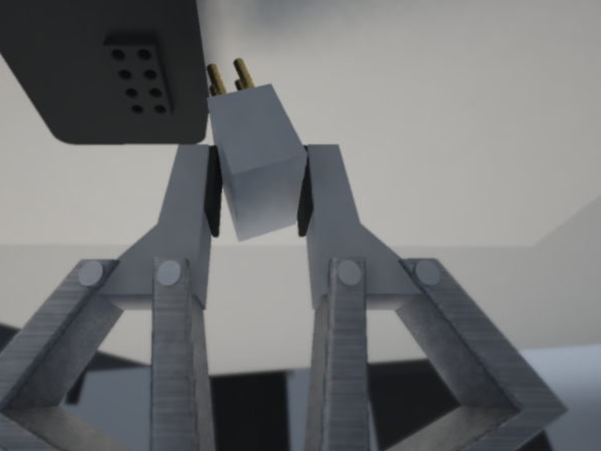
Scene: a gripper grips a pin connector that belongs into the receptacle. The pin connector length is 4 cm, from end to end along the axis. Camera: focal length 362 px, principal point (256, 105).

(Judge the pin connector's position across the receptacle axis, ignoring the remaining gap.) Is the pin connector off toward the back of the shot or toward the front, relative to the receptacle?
Toward the front
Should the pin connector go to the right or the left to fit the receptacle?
It should go to the left.
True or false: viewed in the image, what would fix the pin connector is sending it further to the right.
False
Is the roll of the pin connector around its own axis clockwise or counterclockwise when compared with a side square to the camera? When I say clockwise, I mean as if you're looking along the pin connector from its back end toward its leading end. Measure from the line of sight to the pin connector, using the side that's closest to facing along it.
Clockwise
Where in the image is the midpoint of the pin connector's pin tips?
(227, 94)
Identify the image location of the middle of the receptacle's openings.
(140, 84)
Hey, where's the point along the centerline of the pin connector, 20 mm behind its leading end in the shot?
(245, 141)
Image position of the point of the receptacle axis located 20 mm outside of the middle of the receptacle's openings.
(125, 131)
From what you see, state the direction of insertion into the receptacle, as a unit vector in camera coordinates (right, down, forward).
[0.00, -0.72, 0.70]
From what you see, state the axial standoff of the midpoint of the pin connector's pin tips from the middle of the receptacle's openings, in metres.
0.005
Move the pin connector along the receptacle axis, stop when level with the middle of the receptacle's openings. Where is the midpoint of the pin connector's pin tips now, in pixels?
(228, 83)
